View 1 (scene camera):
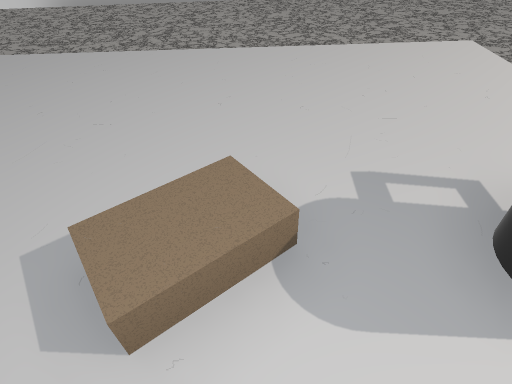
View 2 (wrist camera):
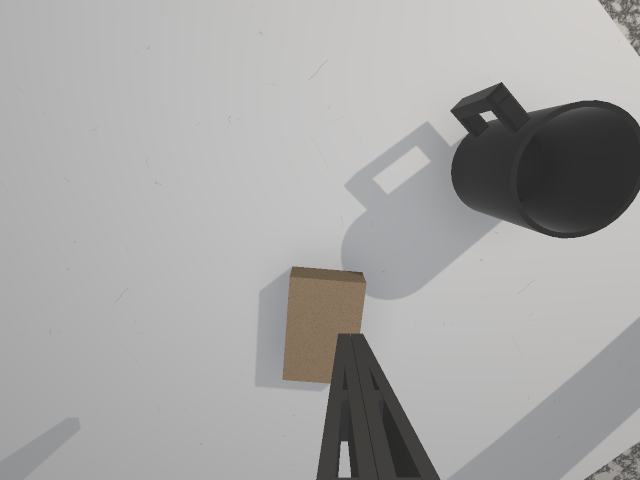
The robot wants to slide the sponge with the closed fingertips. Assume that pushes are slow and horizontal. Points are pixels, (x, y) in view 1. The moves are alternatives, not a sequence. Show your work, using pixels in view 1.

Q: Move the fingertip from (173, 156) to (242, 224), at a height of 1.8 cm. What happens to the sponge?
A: Center of mass: (189, 236)
Looking along the push, its line passes 2.5 cm left of the center of mass.
Pushing on the left turns it clockwise.
Answer: It slides, and turns clockwise by about 40° (seen from above).

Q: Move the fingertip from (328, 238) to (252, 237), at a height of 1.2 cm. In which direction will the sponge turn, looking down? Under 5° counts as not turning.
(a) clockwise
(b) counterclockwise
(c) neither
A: Center of mass: (189, 236)
Looking along the push, its line passes 0.1 cm right of the center of mass.
The fingertip meets that side 51° from head-on, so it slides along it, and the force ends up right of the center of mass.
That turns it counterclockwise.
Answer: b

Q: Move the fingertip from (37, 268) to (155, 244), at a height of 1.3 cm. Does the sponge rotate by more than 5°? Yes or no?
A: Center of mass: (189, 236)
The line of the push goes through the center of mass.
That leaves almost no lever to turn it.
Answer: No

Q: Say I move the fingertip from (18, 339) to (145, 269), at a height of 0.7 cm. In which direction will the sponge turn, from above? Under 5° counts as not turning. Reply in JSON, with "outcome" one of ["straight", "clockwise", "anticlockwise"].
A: Center of mass: (189, 236)
Looking along the push, its line passes 0.1 cm left of the center of mass.
That leaves almost no lever to turn it.
Answer: {"outcome": "straight"}

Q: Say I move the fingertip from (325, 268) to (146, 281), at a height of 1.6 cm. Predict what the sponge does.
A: Center of mass: (189, 236)
Looking along the push, its line passes 2.7 cm left of the center of mass.
Pushing on the left turns it clockwise.
Answer: It slides, and turns clockwise by about 20° (seen from above).

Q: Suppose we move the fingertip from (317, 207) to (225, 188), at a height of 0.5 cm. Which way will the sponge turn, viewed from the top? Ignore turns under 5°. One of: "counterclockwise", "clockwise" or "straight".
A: Center of mass: (189, 236)
Looking along the push, its line passes 5.1 cm right of the center of mass.
Pushing on the right turns it counterclockwise.
Answer: counterclockwise
